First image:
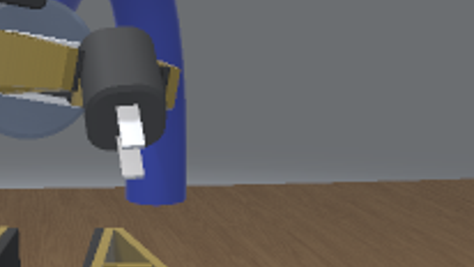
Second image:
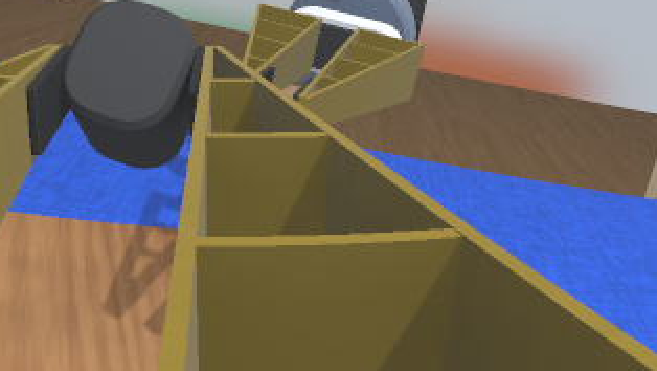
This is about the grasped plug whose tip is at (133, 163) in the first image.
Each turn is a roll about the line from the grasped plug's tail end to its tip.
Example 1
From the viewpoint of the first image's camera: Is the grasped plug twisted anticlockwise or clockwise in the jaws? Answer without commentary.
Anticlockwise
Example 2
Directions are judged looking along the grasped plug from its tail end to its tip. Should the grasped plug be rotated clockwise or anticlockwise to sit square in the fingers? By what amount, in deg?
19° anticlockwise
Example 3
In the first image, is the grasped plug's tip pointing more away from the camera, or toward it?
Toward
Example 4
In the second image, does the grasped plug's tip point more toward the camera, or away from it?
Away
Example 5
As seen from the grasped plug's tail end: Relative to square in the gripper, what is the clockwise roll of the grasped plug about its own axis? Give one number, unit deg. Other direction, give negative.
+19
